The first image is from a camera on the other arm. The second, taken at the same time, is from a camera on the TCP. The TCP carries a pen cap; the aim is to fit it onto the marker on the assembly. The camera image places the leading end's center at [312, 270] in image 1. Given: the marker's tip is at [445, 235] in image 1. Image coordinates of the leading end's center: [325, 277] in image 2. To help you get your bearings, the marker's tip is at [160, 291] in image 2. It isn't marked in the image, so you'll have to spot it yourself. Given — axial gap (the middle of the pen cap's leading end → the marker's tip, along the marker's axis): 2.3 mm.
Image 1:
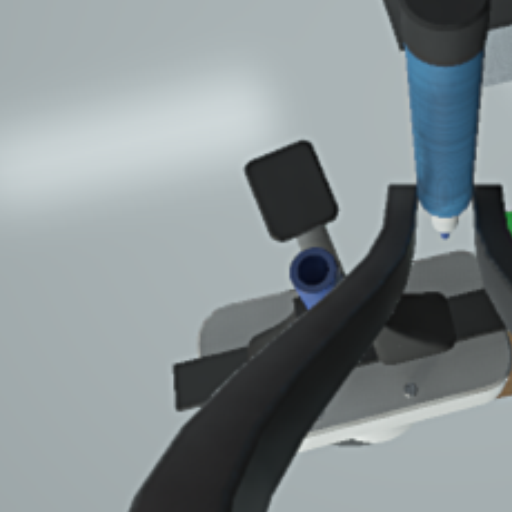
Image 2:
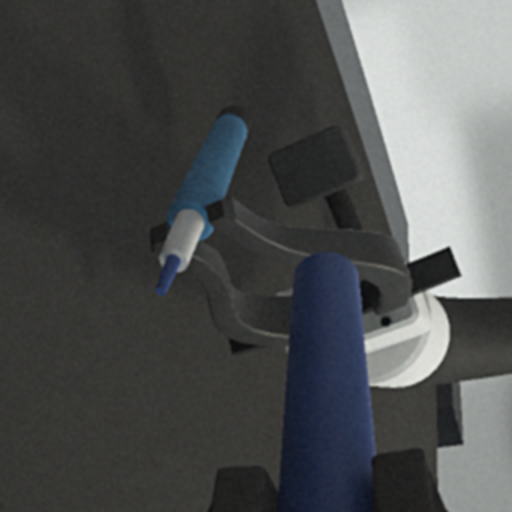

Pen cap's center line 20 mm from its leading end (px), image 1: [323, 290]
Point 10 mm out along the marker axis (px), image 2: [147, 323]
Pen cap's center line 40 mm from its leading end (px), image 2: [328, 455]
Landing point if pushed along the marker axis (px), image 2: [325, 270]
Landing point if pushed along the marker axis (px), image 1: [311, 267]
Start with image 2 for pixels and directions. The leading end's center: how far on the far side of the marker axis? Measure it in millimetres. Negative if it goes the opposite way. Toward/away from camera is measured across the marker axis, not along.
-15
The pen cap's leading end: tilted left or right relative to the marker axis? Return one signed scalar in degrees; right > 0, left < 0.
0
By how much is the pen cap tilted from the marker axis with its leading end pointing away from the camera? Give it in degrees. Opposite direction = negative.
1
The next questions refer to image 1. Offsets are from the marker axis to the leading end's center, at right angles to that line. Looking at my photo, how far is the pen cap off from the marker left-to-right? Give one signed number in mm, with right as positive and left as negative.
-34 mm
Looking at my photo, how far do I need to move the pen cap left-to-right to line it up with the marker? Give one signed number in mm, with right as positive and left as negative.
+34 mm
